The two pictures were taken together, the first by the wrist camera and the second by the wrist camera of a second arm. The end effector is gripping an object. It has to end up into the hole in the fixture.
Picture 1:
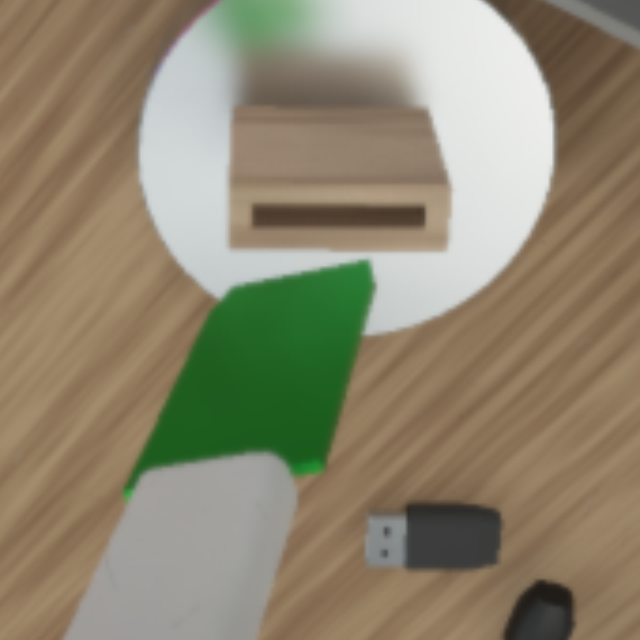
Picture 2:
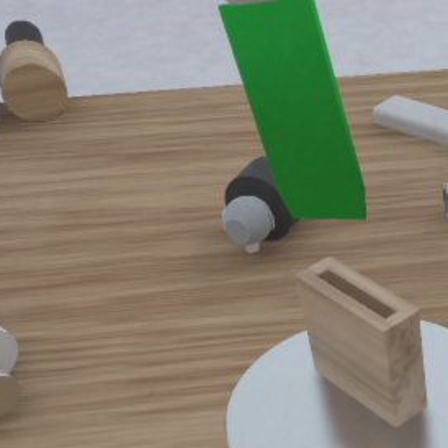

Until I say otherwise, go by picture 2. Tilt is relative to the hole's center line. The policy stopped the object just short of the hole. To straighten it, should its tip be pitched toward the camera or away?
Its tip should be pitched away from the camera.

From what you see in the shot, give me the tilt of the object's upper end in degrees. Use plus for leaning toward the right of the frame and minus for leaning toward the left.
-7°

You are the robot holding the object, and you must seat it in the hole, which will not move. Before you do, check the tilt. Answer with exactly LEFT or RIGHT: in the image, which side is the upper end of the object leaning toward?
LEFT

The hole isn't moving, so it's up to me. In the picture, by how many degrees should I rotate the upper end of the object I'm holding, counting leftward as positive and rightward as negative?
-7°

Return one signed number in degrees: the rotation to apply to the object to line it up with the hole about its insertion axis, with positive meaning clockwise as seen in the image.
19

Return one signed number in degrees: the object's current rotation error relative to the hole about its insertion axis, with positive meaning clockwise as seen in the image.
-19

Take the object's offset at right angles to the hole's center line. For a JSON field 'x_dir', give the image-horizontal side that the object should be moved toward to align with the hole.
right

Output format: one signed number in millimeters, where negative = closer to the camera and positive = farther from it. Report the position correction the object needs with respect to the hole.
-5.7
